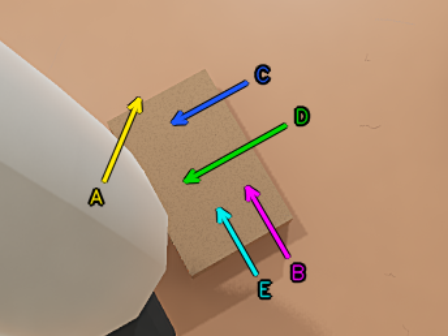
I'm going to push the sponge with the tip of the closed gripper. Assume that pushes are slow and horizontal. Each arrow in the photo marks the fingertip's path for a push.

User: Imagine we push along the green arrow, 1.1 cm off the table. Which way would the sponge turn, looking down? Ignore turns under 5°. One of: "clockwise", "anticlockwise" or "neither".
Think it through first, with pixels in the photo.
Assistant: The push goes from [285, 125] to [186, 180].
In the photo, it goes mostly left.
The center of mass is at [198, 173].
The push's line passes through the center of mass.
Pushing left, through the center of mass, slides it with almost no turn.
Answer: neither
